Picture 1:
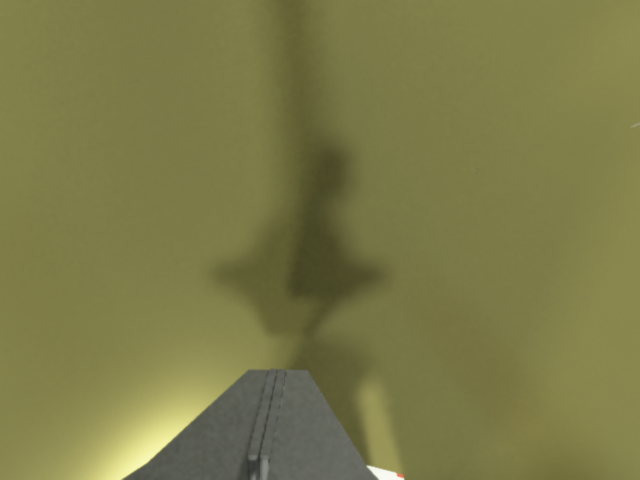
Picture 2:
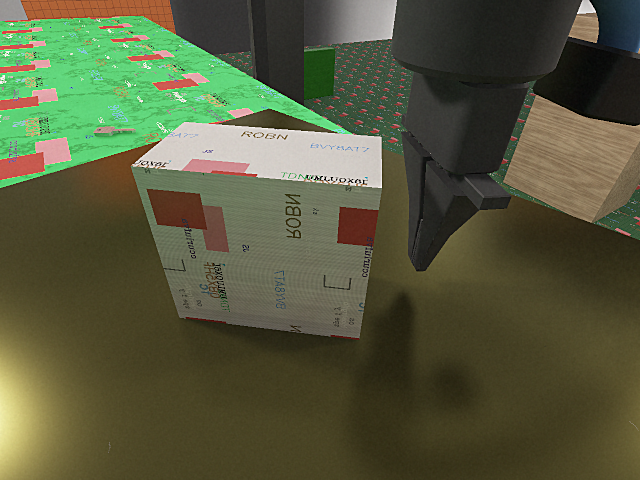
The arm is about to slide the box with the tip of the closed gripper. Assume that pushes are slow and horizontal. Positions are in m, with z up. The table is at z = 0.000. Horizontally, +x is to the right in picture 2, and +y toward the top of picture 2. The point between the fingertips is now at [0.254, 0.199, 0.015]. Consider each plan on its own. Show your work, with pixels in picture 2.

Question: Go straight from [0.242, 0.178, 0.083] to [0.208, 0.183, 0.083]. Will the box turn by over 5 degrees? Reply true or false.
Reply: Center of mass: [273, 233]
Path: [430, 174] to [348, 168]
The line of the push goes through the center of mass.
That leaves almost no lever to turn it.
Answer: false

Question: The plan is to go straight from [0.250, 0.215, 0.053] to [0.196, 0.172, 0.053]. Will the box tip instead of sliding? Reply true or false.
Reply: Center of mass: [273, 233]
Path: [417, 192] to [317, 238]
The push is 0.053 m up, and the edge of the base is 0.050 m past the center of mass.
Tipping takes table friction over about 0.9, and most tables have less.
Answer: false
